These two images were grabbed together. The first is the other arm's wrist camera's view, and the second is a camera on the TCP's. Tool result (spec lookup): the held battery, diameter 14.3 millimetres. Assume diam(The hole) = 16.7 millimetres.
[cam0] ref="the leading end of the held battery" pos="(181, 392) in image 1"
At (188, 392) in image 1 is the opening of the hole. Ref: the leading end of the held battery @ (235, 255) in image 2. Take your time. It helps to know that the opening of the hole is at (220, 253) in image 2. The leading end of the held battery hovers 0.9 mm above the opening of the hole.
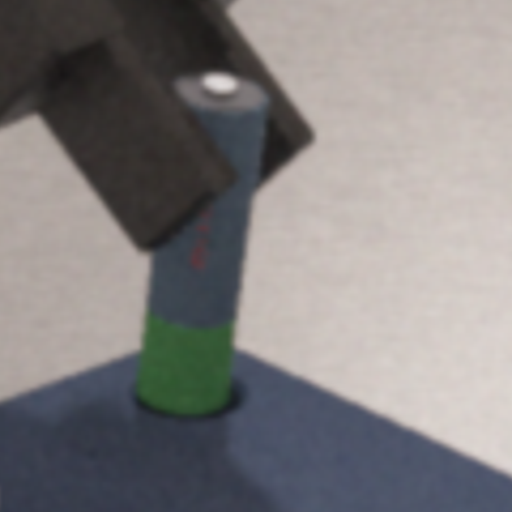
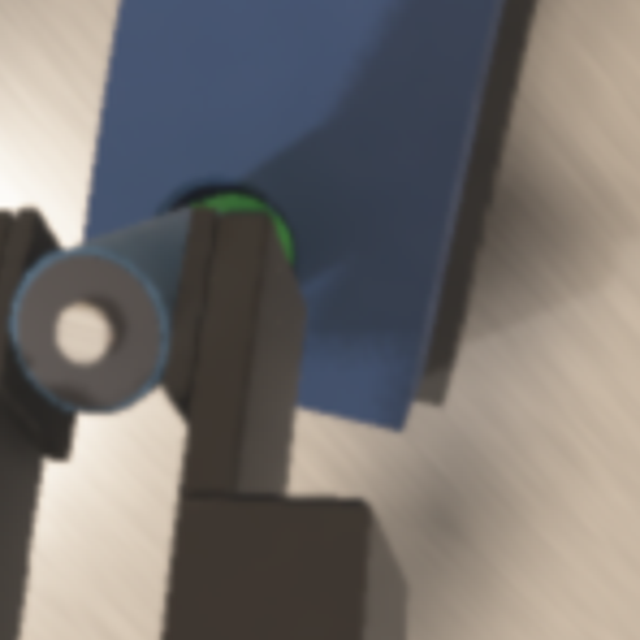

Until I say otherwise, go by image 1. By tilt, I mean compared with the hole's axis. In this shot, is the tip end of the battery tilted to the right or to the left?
It's tilted to the left.
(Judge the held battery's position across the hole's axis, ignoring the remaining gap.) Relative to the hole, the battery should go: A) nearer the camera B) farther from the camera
B
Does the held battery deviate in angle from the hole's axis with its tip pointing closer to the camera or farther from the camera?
Farther
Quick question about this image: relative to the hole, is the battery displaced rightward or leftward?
It's displaced leftward.
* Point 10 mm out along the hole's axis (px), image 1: (190, 334)
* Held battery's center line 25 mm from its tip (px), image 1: (199, 247)
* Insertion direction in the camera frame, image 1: [-0.04, 0.88, 0.47]
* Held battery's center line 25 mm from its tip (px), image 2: (174, 287)
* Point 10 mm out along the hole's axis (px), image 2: (197, 274)
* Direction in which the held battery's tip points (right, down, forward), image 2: [-0.01, -0.09, 1.00]
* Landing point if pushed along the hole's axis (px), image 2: (237, 253)
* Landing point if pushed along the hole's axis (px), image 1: (181, 397)
